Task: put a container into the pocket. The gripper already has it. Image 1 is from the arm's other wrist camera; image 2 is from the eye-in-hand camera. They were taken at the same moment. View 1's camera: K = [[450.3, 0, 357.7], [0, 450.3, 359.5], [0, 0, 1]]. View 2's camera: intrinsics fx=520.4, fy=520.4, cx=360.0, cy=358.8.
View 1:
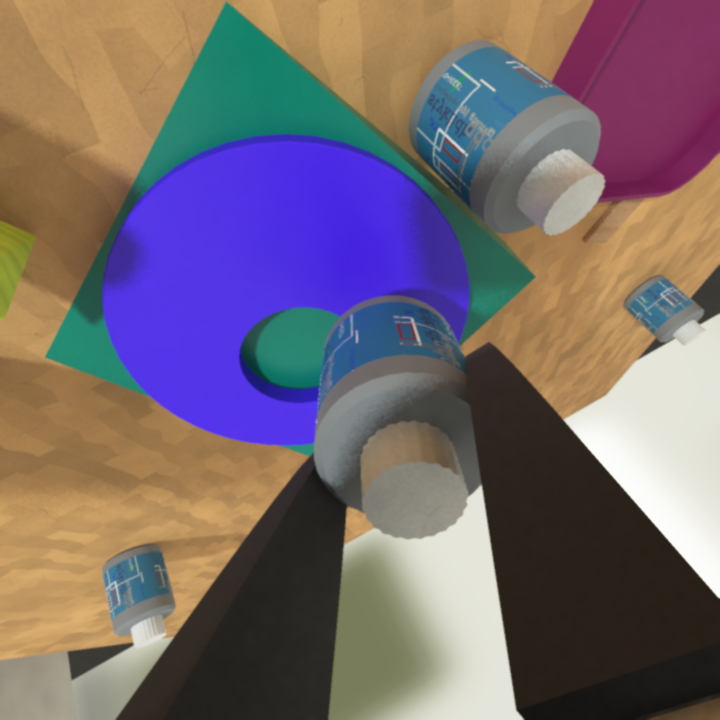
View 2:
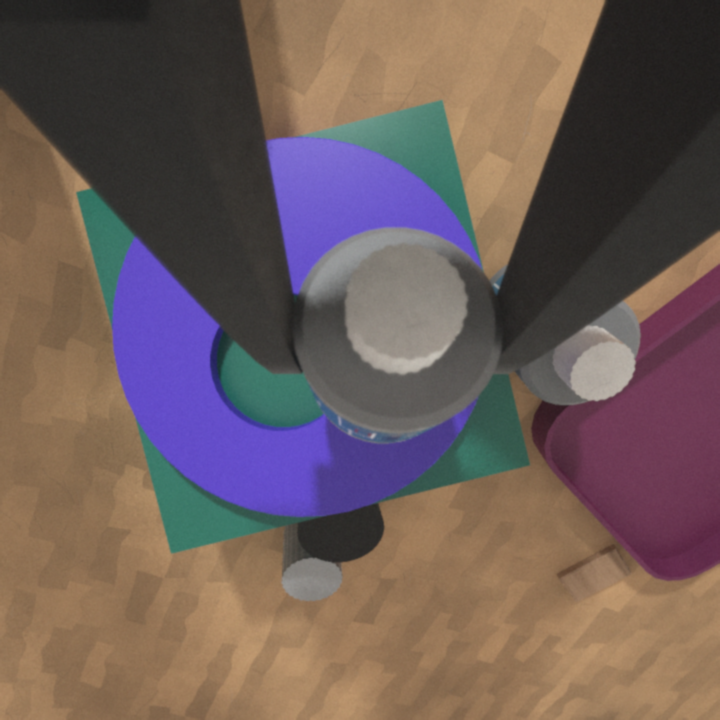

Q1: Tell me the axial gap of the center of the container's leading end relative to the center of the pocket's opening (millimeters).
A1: 22.7
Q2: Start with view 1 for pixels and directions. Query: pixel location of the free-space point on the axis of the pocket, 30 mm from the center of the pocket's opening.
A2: [307, 421]
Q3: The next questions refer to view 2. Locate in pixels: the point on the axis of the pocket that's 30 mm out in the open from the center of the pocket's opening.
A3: [261, 365]
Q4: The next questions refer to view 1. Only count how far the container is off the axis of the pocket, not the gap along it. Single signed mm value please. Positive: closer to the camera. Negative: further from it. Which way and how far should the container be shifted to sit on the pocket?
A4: -14.0
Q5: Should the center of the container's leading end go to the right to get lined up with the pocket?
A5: no
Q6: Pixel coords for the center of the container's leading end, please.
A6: [389, 355]
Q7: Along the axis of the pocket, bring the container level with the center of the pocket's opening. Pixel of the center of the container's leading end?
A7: [375, 312]
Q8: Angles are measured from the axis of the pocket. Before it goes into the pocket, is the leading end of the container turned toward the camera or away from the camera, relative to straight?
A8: away
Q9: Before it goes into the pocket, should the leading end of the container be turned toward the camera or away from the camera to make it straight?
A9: toward
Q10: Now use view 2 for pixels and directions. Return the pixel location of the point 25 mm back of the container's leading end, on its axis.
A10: [389, 348]
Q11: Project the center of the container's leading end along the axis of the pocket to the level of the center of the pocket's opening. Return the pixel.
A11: [379, 366]
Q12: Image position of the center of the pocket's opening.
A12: [279, 361]
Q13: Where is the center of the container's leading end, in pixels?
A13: [382, 370]
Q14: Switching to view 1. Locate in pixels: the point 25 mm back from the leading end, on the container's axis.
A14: [397, 401]
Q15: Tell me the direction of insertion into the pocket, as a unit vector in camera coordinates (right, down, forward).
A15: [-0.15, -0.64, 0.76]
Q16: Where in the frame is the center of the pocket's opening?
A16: [302, 359]
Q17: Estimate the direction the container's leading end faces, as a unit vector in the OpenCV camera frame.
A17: [-0.02, -0.47, 0.88]
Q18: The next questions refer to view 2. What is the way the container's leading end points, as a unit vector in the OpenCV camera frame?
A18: [-0.02, 0.21, 0.98]
